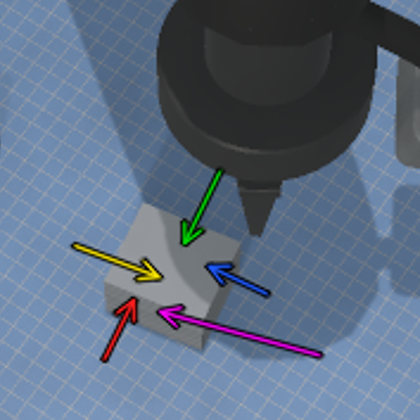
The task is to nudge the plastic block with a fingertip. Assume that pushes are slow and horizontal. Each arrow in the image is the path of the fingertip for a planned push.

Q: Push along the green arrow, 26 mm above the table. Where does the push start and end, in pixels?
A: From (220, 171) to (184, 243)

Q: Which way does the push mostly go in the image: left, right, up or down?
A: down

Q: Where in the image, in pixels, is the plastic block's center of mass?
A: (172, 276)

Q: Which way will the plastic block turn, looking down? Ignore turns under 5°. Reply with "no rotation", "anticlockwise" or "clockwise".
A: no rotation
